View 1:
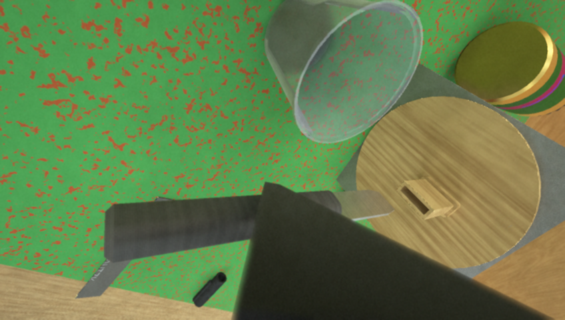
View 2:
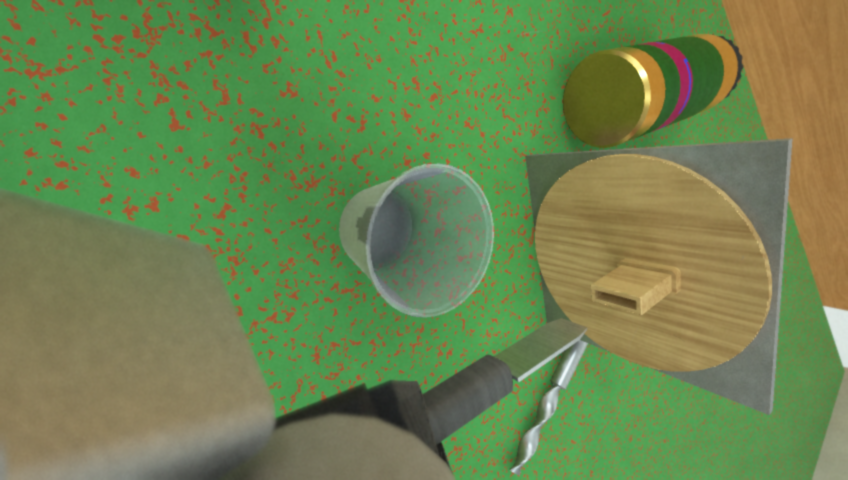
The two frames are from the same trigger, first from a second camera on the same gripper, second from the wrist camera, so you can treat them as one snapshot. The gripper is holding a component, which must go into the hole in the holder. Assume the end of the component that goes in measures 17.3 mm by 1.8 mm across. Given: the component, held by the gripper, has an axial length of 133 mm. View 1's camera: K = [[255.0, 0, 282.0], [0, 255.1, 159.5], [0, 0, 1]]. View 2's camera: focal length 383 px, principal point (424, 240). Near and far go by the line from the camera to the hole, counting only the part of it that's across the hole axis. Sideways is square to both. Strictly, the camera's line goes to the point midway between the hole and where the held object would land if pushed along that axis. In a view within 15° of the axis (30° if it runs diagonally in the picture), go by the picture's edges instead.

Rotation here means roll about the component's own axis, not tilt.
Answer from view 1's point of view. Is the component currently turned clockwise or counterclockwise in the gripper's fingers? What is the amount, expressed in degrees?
clockwise, 17 deg

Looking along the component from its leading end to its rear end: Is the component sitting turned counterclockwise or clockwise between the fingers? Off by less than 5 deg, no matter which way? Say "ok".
counterclockwise
